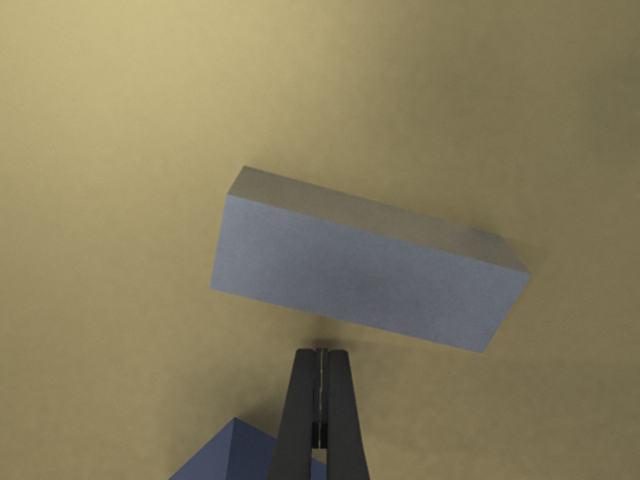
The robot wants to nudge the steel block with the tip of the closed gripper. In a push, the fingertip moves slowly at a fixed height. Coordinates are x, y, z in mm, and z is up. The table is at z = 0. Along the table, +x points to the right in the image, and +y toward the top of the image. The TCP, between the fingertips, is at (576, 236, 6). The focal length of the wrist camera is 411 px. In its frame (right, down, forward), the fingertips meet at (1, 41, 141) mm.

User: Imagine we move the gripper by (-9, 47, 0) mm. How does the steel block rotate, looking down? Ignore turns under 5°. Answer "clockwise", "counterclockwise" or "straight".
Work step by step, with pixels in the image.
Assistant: The push goes from (321, 360) to (292, 239).
In the image, it goes mostly up.
The center of mass is at (364, 260). Projected to the push's height, it's at (363, 251).
The push's line passes left of the center of mass.
Pushing up, left of the center of mass, turns it clockwise.
Answer: clockwise
